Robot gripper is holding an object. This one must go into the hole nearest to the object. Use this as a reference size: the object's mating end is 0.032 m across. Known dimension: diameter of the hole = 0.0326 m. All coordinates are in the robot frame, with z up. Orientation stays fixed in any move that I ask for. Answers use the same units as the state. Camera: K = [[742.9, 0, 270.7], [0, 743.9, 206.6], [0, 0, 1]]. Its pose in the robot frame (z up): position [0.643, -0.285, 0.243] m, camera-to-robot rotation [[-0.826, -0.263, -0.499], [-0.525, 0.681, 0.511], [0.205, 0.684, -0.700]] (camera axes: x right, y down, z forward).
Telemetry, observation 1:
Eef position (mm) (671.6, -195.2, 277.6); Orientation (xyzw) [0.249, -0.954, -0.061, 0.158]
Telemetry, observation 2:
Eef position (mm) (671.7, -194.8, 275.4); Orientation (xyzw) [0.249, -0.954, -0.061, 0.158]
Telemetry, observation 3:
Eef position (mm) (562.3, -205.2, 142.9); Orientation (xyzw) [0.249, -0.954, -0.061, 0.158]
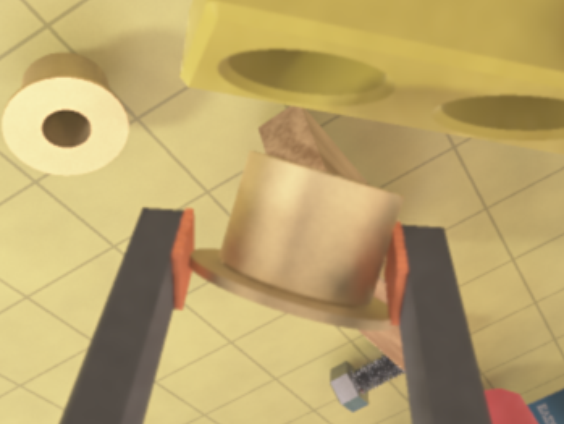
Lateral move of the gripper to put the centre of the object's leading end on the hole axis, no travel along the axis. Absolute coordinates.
(567.0, -201.7, 140.3)

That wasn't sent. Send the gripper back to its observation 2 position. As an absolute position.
(671.7, -194.8, 275.4)

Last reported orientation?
[0.249, -0.954, -0.061, 0.158]
